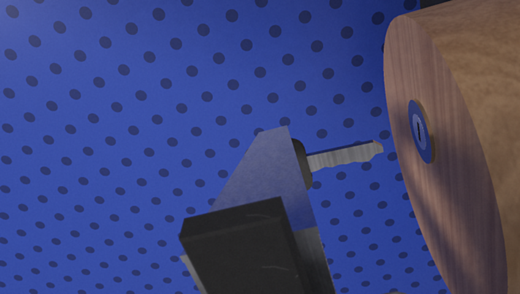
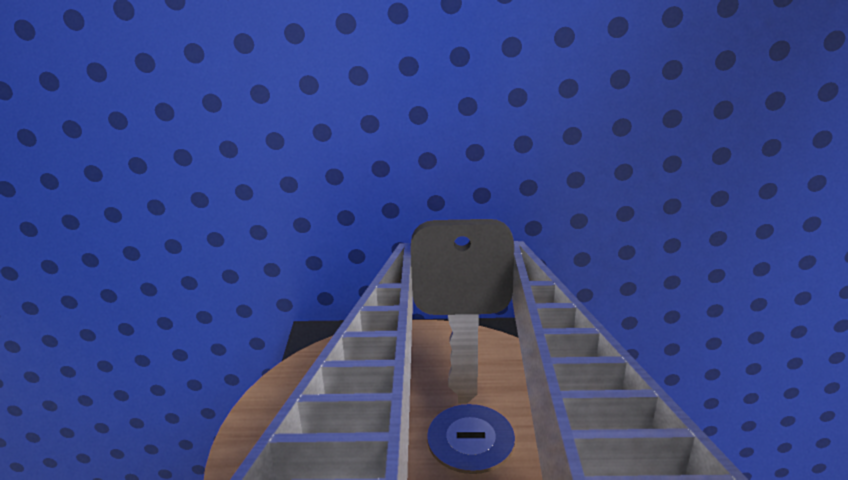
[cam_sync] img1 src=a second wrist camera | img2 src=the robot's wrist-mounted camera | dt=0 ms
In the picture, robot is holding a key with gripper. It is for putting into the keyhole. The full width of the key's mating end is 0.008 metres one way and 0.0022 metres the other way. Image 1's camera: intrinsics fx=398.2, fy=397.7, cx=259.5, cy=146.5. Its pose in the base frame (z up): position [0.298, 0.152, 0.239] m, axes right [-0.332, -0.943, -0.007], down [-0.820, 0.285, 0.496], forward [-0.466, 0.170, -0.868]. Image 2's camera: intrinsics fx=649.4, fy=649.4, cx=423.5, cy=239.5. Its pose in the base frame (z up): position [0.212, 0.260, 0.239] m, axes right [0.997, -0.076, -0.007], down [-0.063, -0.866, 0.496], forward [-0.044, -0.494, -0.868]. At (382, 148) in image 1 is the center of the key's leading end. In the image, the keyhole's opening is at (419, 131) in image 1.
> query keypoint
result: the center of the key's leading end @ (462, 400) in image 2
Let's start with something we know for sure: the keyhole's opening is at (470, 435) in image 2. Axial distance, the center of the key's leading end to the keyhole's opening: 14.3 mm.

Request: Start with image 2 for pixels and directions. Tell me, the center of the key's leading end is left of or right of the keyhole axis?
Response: Left
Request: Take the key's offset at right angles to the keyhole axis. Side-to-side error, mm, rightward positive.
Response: -2.5 mm
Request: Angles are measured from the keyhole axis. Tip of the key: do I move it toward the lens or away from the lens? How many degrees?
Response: Away from the lens, 4°
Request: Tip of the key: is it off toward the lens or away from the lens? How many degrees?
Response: Toward the lens, 4°
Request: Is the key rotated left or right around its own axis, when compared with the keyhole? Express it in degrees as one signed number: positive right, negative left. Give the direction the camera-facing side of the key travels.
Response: 0
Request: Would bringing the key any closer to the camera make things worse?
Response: Yes
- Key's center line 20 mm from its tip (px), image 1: (330, 158)
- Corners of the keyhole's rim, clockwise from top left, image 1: (416, 120), (419, 123), (421, 142), (418, 139)
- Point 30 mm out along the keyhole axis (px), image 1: (340, 151)
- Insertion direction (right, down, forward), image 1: [0.96, -0.24, -0.15]
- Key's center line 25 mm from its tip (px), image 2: (462, 323)
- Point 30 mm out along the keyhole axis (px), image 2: (472, 353)
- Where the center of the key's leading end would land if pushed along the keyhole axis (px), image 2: (462, 438)
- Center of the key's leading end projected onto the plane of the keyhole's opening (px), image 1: (420, 138)
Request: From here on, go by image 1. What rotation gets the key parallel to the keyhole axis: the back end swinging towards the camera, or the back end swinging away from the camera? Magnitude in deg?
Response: 3 deg towards
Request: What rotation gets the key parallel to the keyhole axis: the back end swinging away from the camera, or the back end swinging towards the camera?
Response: Towards
